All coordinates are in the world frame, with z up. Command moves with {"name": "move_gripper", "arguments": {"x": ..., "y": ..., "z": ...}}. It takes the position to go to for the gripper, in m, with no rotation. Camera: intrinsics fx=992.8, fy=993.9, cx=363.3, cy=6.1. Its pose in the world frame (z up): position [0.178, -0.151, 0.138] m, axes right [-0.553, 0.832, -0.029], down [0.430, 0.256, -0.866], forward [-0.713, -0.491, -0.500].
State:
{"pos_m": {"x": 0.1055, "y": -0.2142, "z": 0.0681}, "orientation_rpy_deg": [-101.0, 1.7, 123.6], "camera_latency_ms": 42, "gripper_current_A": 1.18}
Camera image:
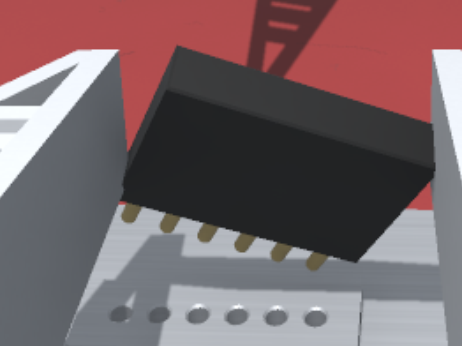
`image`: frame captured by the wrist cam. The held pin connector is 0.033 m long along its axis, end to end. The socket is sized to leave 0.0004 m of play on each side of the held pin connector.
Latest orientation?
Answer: [-101.0, 1.7, 123.6]
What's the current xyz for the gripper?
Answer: {"x": 0.1055, "y": -0.2142, "z": 0.0681}
